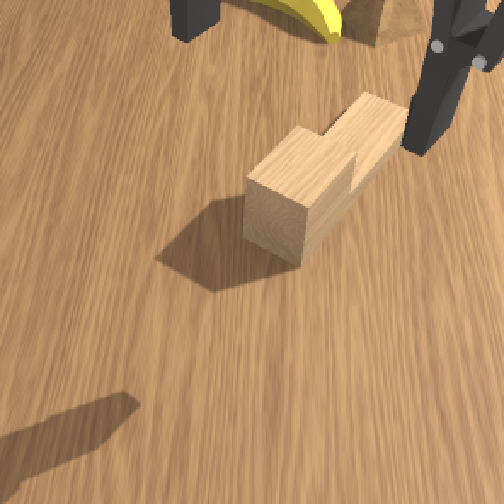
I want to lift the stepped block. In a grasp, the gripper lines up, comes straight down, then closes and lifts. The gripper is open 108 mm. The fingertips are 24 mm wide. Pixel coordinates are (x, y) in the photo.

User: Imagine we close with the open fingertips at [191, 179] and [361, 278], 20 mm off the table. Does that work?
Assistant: Yes.
